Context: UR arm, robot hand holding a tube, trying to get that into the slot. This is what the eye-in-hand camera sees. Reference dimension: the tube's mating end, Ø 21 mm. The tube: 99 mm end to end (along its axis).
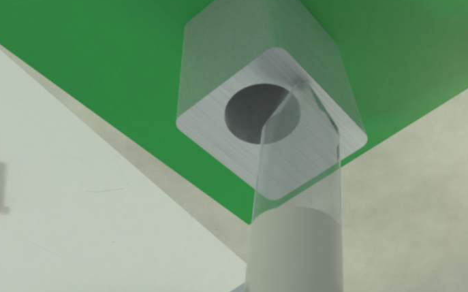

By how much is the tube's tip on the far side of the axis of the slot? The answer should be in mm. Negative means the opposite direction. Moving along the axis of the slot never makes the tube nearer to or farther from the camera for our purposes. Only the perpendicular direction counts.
-8.5

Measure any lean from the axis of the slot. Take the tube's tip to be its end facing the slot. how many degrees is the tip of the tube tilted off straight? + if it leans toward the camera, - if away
+7°

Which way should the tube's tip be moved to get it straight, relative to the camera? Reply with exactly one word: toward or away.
away

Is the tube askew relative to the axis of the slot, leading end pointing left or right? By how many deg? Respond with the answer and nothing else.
9° right

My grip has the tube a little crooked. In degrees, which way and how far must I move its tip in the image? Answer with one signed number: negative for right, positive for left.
9°
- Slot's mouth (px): (262, 115)
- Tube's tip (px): (302, 88)
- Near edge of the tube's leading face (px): (301, 82)
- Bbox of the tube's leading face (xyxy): [293, 82, 311, 95]
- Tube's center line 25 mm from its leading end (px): (299, 154)
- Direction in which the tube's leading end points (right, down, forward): [0.05, -0.73, 0.68]
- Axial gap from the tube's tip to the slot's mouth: 1.7 mm
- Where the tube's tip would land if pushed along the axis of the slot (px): (302, 85)
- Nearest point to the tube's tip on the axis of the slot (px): (263, 118)
